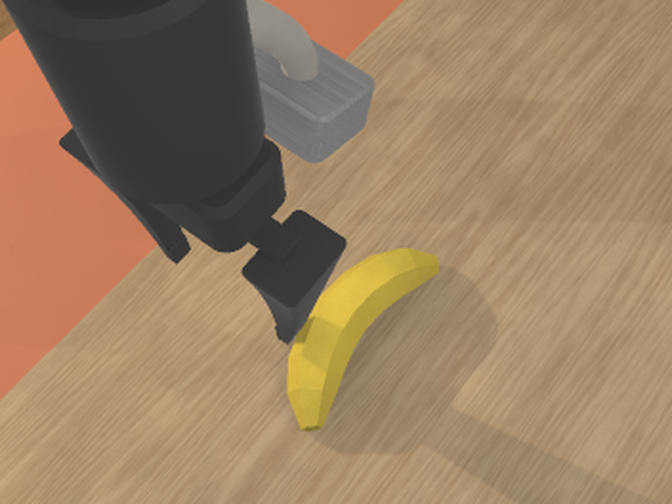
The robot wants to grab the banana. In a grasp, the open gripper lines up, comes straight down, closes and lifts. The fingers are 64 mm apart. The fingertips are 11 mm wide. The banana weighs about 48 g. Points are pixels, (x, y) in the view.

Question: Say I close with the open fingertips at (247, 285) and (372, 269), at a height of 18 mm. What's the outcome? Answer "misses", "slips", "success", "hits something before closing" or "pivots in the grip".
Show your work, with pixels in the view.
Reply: Way in: a finger hits the banana at (375, 272).
Answer: hits something before closing
